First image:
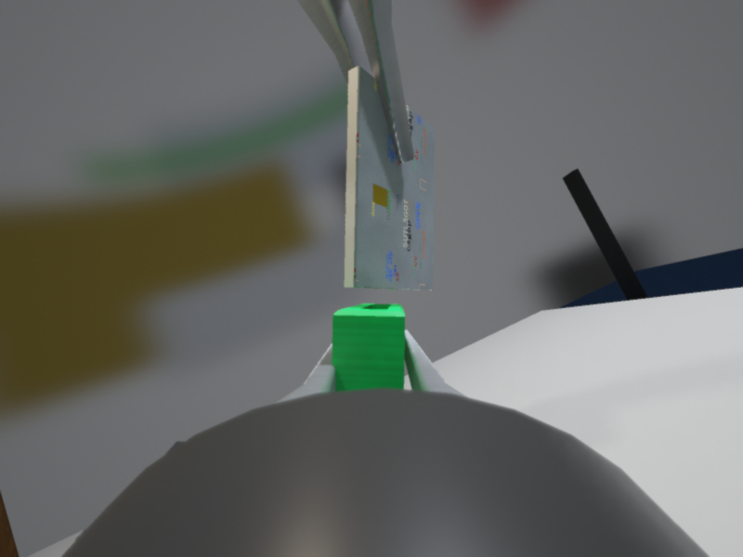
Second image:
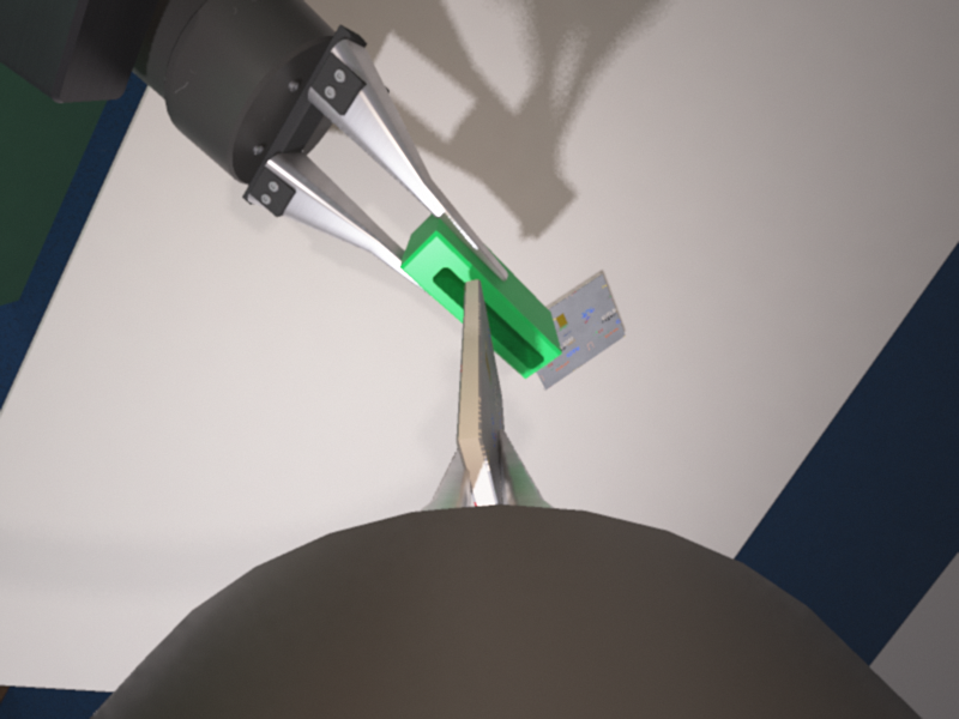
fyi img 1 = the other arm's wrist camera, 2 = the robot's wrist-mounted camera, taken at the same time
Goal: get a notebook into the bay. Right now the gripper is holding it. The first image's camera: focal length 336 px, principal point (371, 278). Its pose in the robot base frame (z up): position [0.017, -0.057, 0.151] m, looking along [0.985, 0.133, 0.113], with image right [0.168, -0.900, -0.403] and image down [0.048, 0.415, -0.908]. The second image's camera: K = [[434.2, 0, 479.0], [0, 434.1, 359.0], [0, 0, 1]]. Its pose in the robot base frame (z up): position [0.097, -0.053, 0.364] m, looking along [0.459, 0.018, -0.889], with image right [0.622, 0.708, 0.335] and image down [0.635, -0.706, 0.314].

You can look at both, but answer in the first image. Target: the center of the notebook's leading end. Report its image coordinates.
(395, 288)
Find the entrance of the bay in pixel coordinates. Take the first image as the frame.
(379, 306)
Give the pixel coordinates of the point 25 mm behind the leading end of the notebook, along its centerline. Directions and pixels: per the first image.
(395, 243)
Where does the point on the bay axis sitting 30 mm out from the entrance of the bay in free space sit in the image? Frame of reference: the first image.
(379, 249)
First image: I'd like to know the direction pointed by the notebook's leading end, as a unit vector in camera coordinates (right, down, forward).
[-0.02, 1.00, -0.05]
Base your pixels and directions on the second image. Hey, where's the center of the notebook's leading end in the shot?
(485, 345)
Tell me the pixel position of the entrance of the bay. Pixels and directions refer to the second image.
(491, 322)
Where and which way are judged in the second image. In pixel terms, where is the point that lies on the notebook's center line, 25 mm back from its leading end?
(486, 374)
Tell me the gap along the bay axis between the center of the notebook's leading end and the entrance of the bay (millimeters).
9
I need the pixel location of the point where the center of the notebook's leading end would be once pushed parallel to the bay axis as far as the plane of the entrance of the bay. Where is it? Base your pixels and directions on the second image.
(485, 335)
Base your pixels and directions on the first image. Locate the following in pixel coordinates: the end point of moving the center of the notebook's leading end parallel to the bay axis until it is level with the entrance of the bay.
(394, 306)
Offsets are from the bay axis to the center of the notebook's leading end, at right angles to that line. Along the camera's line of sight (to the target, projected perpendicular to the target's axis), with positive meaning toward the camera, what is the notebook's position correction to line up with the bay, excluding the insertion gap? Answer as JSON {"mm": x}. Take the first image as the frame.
{"mm": 3}
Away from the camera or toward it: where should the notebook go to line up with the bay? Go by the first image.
Toward it
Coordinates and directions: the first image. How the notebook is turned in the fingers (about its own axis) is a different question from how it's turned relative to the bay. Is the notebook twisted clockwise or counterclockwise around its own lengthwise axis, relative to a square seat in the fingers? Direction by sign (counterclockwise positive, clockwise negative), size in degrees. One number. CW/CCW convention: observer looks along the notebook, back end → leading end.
9.4
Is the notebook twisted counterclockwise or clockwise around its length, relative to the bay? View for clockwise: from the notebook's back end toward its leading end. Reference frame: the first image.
Clockwise
